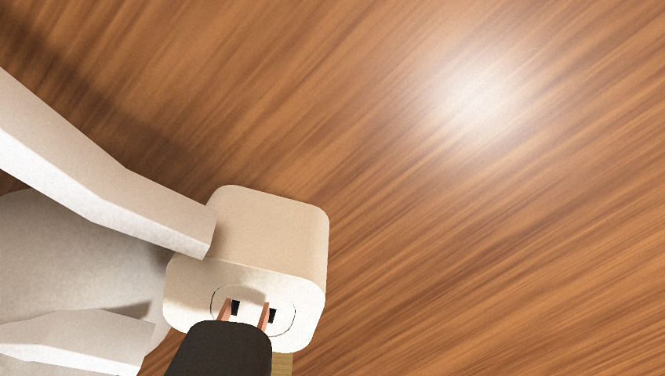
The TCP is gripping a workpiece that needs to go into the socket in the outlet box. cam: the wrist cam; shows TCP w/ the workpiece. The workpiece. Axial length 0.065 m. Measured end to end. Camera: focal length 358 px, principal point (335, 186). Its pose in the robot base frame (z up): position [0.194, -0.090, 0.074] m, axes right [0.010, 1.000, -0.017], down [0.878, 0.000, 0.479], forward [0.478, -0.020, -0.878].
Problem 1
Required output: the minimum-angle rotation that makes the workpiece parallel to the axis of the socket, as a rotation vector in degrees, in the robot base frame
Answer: [-1, 6, 0]
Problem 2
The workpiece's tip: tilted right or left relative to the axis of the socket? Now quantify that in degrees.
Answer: Right, 3°
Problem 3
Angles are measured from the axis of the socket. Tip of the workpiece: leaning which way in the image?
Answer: Right
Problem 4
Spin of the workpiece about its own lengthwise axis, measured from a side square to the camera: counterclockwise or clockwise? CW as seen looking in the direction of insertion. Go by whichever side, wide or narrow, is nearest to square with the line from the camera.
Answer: Counterclockwise
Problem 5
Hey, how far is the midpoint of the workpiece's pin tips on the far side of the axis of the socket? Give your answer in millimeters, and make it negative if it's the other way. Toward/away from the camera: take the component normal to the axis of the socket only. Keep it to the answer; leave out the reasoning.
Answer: -5.0
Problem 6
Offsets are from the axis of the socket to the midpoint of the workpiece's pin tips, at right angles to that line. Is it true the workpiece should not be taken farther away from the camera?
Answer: No
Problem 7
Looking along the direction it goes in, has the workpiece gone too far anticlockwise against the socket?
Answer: Yes
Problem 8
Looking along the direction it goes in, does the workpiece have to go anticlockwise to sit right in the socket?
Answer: No
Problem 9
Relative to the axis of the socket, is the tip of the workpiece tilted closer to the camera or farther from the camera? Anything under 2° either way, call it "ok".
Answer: Farther
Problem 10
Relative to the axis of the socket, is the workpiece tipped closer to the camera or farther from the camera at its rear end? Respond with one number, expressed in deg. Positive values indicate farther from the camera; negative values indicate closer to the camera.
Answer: -5
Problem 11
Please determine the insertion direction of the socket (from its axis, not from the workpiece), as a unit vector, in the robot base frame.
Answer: [0.00, 0.00, -1.00]
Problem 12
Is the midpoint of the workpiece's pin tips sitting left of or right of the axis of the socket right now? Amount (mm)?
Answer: Left, 1.9 mm
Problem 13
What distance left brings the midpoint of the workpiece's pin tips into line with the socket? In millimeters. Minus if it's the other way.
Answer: -1.9
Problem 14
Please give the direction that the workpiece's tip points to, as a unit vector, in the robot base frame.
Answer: [0.10, 0.03, -0.99]
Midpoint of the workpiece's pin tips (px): (248, 307)
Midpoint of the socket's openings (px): (252, 311)
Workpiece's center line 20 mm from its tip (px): (229, 356)
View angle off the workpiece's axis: 44°
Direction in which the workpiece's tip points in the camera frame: [0.04, -0.39, 0.92]
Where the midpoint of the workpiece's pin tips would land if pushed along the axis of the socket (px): (250, 300)
